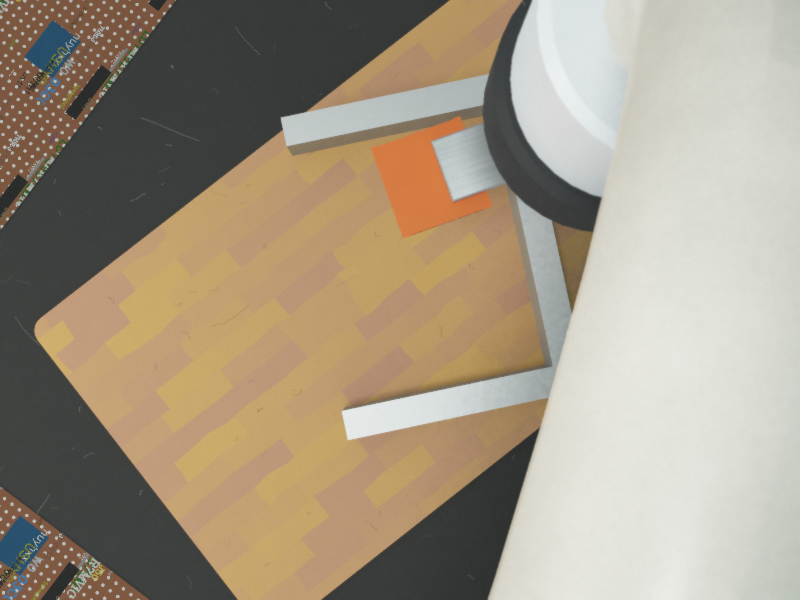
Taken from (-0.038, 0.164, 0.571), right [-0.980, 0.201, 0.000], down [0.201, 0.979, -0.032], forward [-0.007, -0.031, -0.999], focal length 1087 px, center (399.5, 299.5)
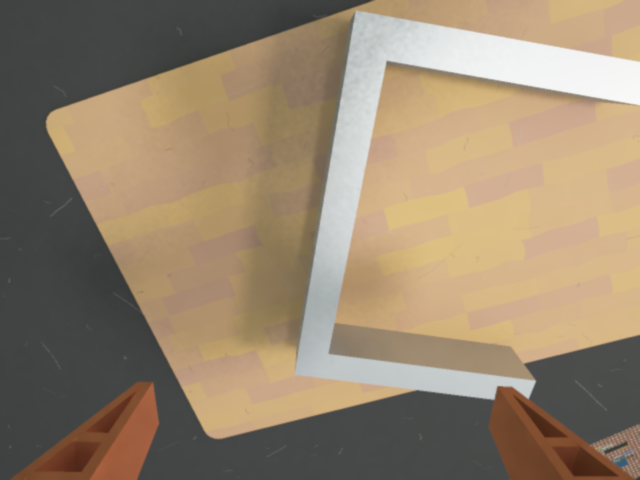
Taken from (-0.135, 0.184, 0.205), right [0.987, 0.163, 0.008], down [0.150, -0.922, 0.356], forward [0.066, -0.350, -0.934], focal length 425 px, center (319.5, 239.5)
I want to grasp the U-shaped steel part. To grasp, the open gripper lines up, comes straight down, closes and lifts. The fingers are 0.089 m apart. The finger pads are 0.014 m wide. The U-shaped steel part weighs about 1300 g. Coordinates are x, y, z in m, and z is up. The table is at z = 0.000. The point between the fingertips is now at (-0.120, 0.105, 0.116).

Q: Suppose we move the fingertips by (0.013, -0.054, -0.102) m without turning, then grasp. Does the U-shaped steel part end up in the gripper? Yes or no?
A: No
